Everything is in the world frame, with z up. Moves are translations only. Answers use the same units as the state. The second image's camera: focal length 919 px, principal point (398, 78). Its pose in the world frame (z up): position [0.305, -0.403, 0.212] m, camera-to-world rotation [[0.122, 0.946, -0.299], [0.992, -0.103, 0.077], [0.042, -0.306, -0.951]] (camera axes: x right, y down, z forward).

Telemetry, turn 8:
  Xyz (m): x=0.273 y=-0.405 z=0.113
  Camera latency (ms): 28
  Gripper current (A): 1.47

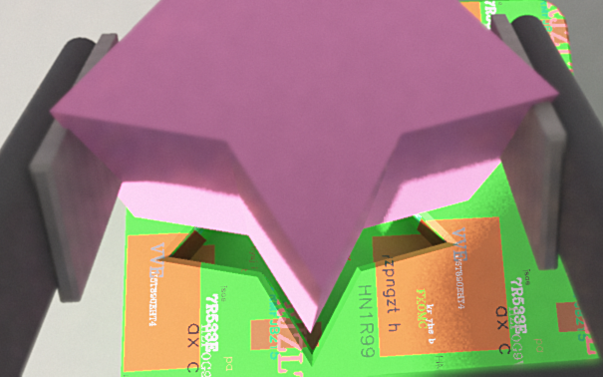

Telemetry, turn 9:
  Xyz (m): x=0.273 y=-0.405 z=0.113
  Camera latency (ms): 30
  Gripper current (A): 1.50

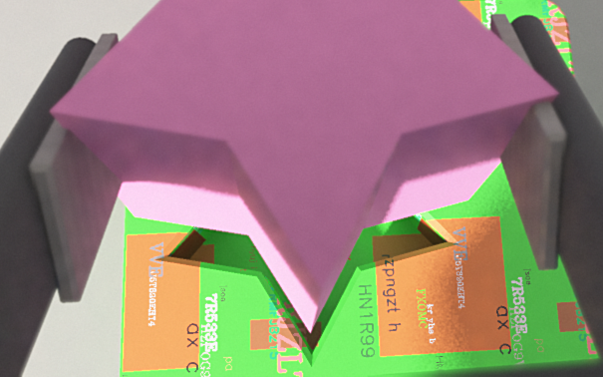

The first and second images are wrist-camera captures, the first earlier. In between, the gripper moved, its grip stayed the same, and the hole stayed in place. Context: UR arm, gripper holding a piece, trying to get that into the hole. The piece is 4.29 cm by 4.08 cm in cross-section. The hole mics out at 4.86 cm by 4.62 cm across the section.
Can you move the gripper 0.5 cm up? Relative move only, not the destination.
x=0.000 y=0.000 z=0.005

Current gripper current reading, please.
1.50 A
